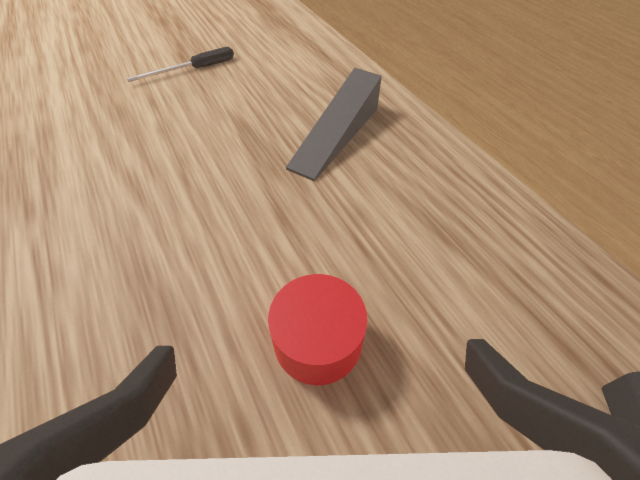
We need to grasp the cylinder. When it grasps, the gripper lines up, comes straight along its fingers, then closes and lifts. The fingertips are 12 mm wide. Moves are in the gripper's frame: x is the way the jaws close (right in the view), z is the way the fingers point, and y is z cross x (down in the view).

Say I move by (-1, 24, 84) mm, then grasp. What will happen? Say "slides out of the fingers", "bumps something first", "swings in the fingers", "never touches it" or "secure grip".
secure grip

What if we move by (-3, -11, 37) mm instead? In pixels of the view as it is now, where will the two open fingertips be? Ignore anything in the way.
(196, 291) and (425, 287)

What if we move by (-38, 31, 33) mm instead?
(119, 388) and (342, 383)
